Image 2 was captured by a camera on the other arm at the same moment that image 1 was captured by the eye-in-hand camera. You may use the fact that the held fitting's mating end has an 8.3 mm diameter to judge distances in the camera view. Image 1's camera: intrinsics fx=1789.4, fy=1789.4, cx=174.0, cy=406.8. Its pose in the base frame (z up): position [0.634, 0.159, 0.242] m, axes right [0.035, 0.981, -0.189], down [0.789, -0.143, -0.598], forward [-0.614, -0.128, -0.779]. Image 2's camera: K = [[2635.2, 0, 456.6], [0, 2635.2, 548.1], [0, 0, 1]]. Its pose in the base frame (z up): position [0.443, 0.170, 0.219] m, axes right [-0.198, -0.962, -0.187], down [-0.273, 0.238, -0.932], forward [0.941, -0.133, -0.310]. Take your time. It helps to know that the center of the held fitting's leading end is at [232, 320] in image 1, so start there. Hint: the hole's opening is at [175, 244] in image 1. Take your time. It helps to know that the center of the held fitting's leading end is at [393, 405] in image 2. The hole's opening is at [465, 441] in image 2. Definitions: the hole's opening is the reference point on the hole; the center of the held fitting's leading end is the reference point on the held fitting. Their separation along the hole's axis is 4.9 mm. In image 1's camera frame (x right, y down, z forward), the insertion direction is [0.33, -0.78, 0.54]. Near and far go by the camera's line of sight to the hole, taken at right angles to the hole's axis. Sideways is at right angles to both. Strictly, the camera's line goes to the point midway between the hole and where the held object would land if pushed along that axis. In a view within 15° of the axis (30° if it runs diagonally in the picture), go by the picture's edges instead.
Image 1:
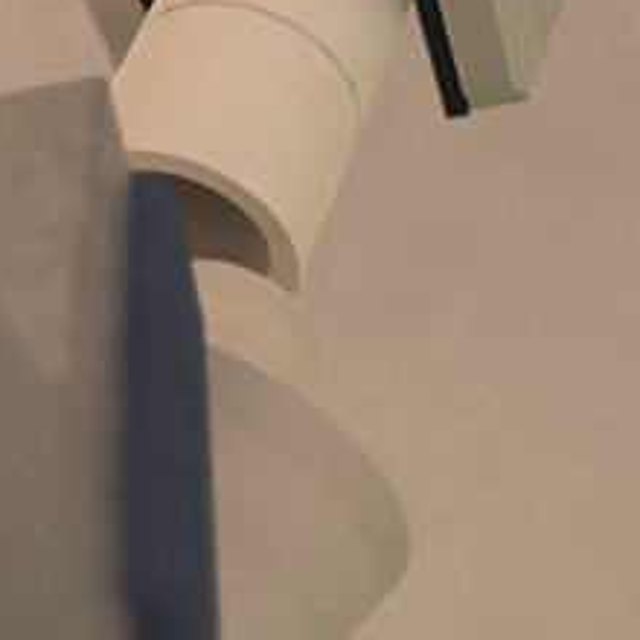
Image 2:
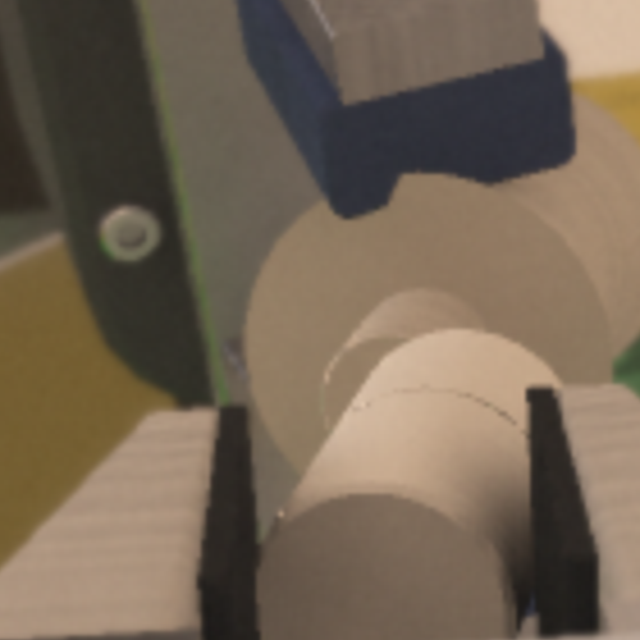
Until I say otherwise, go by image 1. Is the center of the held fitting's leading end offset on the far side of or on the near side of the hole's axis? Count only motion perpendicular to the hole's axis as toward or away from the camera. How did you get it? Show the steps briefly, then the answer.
Image 1: tip at [232, 320], hole at [175, 244]
Image 2: tip at [393, 405], hole at [465, 441]
Let g be the gap along the axis, d the offset away from image 1's camera, and s the offset to the right in image 1
s ≈ 3.8 mm
In image 1 it looks 2.0 mm out along the axis: 0.79 g + 0.61 d - 0.02 s = 2.0
In image 2 it looks -4.4 mm across the axis (right is positive): 0.88 d - 0.48 s = -4.4
Solving: g = 4.9 mm, d = -2.9 mm
Final answer: Near side
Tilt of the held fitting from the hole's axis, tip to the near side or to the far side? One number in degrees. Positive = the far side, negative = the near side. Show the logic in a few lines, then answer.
Tip at [232, 320]
10 mm back along its center line: [151, 499]
If it were straight, that would be at [157, 500]
The difference has a component of 2.2 px to the far side
At about 11.89 px/mm, that's 2.2 / 11.89 = 0.2 mm
Its tail end leans asin(0.2 / 10) = 1° that way, so its tip points to the near side
Final answer: -1
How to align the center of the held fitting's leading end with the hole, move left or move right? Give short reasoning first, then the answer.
Tip at [232, 320], hole at [175, 244]
Gap along the axis ≈ 4.9 mm
Pushed straight in, it lands at [265, 240]
Its miss has a component of 81.0 px right
Scale that way ≈ 21.39 px/mm
Offset = 81.0 / 21.39 = 3.8 mm
Final answer: Left
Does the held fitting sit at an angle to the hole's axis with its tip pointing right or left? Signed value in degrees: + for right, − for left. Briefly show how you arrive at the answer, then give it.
Tip at [232, 320]
10 mm back along its center line: [151, 499]
If it were straight, that would be at [157, 500]
The difference has a component of 5.9 px left
At about 24.0 px/mm, that's 5.9 / 24.0 = 0.2 mm
Its tail end leans asin(0.2 / 10) = 1° that way, so its tip points right
Final answer: 1
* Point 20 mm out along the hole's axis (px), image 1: [16, 595]
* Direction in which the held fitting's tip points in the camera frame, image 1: [0.36, -0.77, 0.52]
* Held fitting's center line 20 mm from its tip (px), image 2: [463, 306]
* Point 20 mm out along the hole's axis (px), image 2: [519, 333]
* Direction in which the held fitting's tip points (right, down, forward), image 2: [-0.19, 0.36, -0.91]
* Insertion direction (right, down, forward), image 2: [-0.16, 0.36, -0.92]
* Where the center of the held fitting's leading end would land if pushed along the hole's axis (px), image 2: [376, 433]
